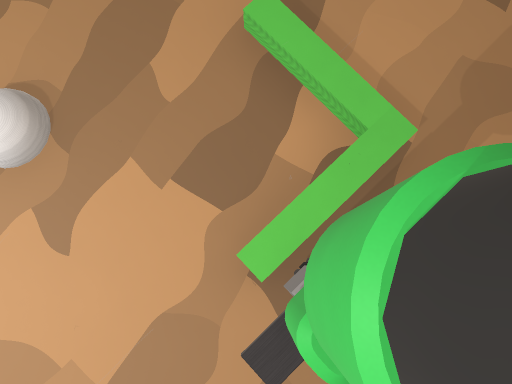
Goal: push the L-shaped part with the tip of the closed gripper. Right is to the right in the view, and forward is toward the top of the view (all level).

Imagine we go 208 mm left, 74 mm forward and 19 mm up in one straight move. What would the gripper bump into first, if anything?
The L-shaped part
